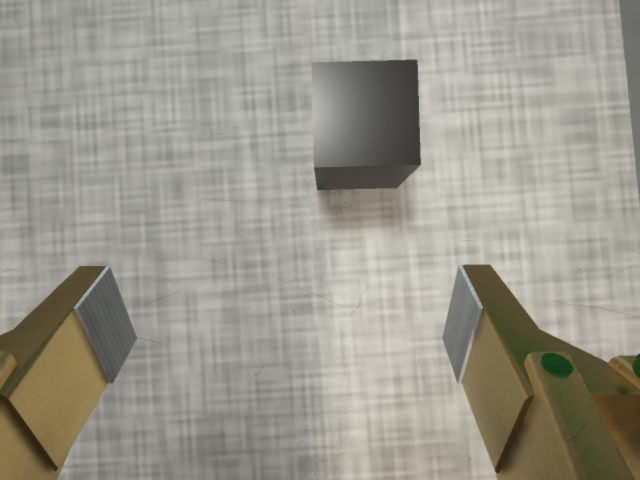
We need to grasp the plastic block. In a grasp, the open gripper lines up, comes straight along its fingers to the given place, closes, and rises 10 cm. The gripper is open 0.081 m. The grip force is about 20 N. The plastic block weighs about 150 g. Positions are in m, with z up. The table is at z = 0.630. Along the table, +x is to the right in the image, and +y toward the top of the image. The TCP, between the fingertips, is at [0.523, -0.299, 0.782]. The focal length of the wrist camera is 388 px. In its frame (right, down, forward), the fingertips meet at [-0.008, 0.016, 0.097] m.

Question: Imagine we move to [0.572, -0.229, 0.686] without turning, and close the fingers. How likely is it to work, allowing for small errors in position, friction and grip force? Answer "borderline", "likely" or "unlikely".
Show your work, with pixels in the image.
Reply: Open fingertips: [323, 140] and [485, 139]
Their height above the table: 0.056 m
Way in: a finger hits the plastic block at [313, 167].
Answer: unlikely

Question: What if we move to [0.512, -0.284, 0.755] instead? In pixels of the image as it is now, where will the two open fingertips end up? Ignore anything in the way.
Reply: [137, 245] and [389, 244]

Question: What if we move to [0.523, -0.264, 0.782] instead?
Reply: [128, 167] and [447, 164]

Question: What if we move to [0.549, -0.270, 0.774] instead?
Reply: [239, 192] and [538, 191]

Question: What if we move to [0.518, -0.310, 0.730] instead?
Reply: [181, 315] and [392, 314]

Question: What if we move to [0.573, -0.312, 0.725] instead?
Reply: [324, 318] and [531, 318]

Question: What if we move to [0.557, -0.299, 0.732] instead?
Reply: [284, 288] and [499, 287]
